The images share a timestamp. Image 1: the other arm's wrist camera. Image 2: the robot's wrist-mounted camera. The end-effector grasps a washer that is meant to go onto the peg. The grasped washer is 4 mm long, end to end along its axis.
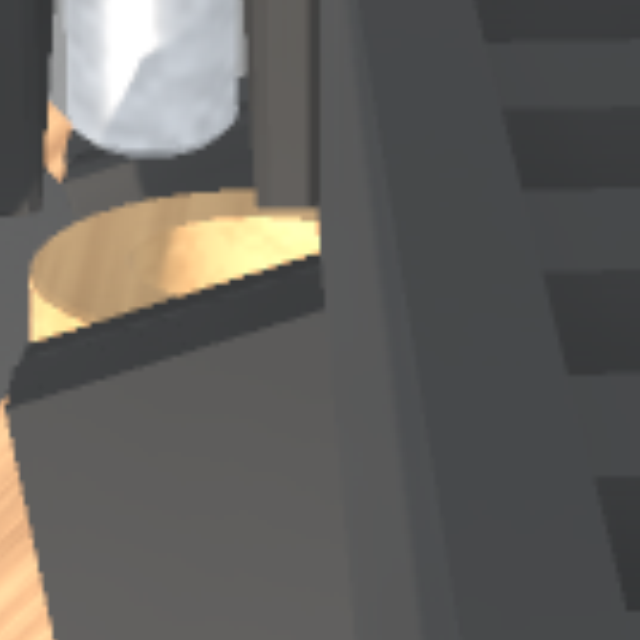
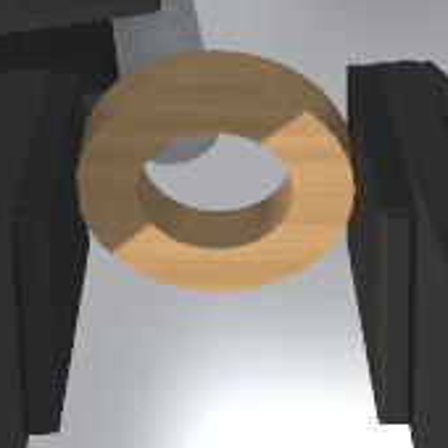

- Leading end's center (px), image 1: (252, 258)
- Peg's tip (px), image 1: (152, 124)
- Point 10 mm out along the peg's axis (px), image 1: (156, 320)
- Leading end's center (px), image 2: (217, 155)
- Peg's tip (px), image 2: (175, 134)
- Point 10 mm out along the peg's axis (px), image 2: (189, 216)
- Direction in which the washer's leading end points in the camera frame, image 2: [0.01, -0.54, 0.84]
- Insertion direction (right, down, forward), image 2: [-0.16, -0.54, 0.83]
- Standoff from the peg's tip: 8 mm
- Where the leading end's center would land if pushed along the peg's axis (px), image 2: (203, 90)
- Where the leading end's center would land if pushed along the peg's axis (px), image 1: (250, 99)

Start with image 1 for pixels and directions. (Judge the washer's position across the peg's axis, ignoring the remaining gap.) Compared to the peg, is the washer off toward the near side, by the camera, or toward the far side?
Toward the far side, 2 mm.

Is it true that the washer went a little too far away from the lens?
Yes

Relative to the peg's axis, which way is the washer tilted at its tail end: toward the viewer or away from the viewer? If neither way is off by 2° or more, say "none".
Toward

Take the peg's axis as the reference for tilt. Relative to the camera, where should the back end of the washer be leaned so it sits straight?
Away from the camera

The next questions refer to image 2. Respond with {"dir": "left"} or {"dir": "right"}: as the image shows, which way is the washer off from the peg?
{"dir": "right"}

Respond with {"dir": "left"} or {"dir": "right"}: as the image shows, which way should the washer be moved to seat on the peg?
{"dir": "left"}

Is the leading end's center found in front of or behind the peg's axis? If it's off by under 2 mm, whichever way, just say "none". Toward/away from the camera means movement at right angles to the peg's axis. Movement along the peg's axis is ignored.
In front
